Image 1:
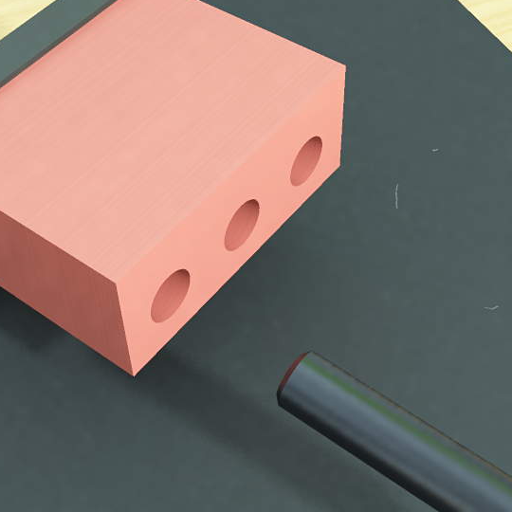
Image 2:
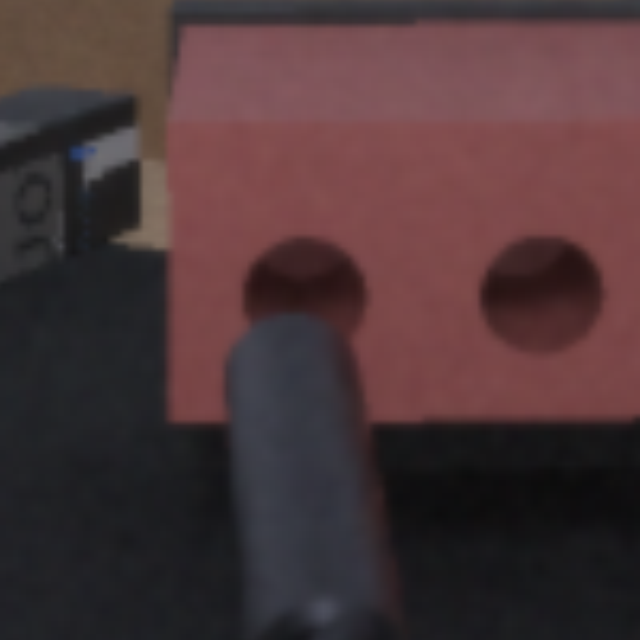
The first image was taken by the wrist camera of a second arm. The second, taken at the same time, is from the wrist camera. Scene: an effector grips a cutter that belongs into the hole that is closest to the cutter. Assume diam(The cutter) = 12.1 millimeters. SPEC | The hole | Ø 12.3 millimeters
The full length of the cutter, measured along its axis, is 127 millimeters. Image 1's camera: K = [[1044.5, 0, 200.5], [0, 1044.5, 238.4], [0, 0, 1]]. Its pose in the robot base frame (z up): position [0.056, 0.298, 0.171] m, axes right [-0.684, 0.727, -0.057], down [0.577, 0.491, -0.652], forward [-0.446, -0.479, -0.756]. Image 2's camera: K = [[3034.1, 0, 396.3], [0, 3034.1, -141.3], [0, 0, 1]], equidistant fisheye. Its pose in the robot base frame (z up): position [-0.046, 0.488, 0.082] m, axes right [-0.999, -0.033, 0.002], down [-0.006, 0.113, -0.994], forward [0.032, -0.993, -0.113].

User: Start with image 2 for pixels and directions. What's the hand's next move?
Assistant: Tilt the cutter's rear end 2 degrees to the left and 7 degrees toward the top of the picture, pivoting on its leading end. Move the cutter 2 mm to the right and 1 mm toward the bottom of the picture. Then push it straight in.
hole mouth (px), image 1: (170, 296)
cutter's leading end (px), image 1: (290, 375)
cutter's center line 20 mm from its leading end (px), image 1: (383, 435)
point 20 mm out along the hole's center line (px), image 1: (250, 345)
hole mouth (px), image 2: (304, 297)
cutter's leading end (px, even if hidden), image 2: (291, 371)
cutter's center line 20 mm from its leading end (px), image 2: (303, 465)
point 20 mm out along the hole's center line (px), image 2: (307, 352)
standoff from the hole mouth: 31 mm
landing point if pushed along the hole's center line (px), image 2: (288, 284)
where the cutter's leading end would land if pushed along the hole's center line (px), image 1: (165, 297)
